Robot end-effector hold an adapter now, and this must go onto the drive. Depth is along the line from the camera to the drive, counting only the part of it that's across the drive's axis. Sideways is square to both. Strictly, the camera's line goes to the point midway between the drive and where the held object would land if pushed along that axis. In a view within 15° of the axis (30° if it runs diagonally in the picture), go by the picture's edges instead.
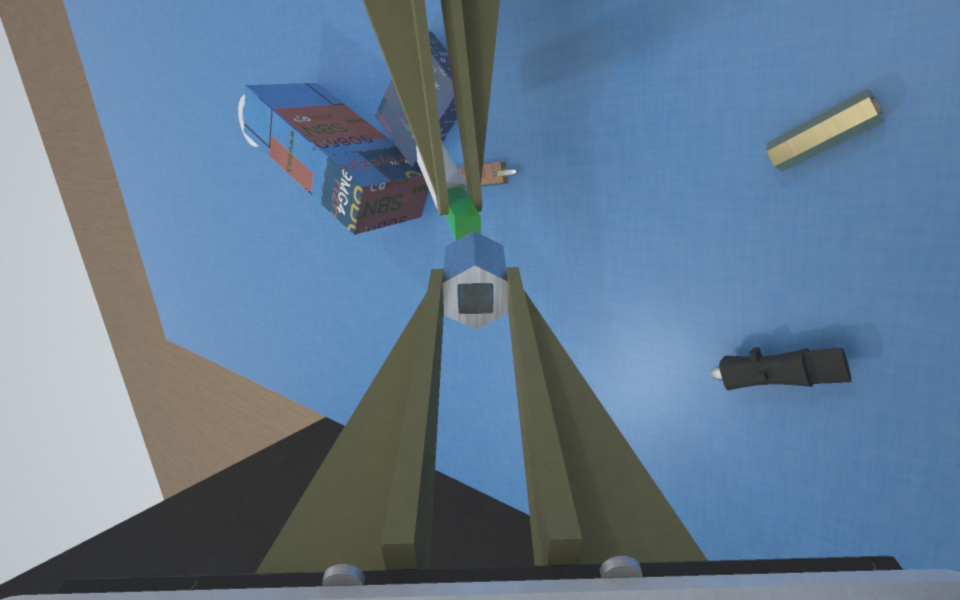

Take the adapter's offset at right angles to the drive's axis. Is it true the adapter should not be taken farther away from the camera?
No
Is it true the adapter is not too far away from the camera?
Yes
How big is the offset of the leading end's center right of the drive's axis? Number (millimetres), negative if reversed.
-2.6
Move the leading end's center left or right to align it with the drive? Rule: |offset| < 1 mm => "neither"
Right
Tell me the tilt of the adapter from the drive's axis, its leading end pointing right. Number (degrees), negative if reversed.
10.3
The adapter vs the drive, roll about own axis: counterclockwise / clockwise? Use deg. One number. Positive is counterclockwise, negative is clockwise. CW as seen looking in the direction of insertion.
0.0
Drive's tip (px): (468,228)
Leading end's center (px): (474,260)
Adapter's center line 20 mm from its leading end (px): (475,292)
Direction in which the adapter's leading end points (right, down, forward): [-0.02, -0.51, 0.86]
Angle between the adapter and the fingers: 0.0 degrees
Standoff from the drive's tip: 28.2 mm
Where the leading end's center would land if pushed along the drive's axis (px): (458,226)
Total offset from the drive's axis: 3.6 mm
